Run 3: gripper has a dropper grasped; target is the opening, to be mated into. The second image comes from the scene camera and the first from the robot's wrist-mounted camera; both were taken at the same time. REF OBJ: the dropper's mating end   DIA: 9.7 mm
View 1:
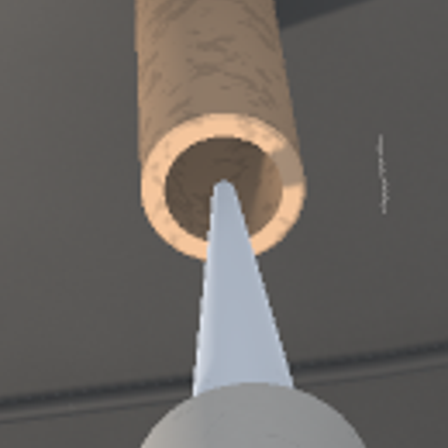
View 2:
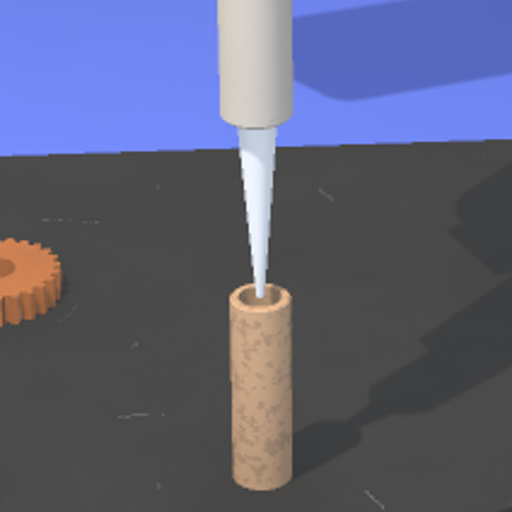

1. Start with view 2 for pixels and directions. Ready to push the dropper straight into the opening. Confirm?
Yes. It's lined up and straight, so push it straight in.
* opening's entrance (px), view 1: (223, 190)
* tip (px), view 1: (224, 190)
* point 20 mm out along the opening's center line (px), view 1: (234, 296)
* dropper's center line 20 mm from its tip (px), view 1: (234, 297)
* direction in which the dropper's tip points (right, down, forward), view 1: [0.03, -0.31, 0.95]
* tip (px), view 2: (260, 295)
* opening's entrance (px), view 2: (260, 296)
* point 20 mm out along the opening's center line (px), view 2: (258, 222)
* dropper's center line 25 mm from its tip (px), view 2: (258, 202)
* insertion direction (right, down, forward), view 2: [0.00, 0.95, 0.31]
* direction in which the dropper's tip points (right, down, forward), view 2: [0.01, 0.95, 0.31]
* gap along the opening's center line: 0 mm
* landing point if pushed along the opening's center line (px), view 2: (260, 296)
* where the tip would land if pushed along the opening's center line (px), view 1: (224, 190)
